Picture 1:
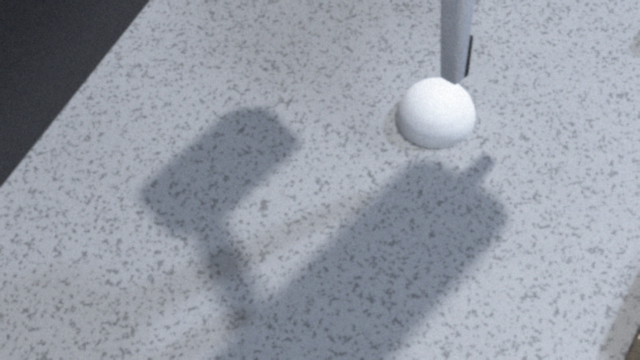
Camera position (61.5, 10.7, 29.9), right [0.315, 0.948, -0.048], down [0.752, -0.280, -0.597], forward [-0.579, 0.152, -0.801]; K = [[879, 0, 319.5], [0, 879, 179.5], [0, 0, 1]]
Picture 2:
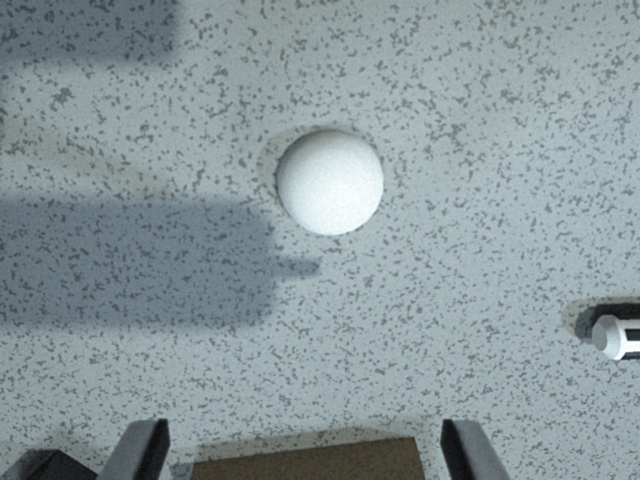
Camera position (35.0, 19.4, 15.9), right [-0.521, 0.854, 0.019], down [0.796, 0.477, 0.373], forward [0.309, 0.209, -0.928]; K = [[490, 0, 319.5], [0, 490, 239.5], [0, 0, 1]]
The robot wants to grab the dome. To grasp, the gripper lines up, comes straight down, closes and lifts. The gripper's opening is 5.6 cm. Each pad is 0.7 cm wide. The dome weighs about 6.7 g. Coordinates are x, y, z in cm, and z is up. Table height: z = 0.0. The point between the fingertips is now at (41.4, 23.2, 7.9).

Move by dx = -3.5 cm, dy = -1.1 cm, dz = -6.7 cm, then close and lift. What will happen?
It slips out of the fingers as they lift.

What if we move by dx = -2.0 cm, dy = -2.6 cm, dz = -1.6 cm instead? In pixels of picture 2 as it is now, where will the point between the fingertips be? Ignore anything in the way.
(249, 263)

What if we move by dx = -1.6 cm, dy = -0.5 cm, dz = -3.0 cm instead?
(321, 291)

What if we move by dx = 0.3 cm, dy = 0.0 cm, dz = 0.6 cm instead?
(299, 461)

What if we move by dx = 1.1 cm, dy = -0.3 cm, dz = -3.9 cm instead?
(276, 352)
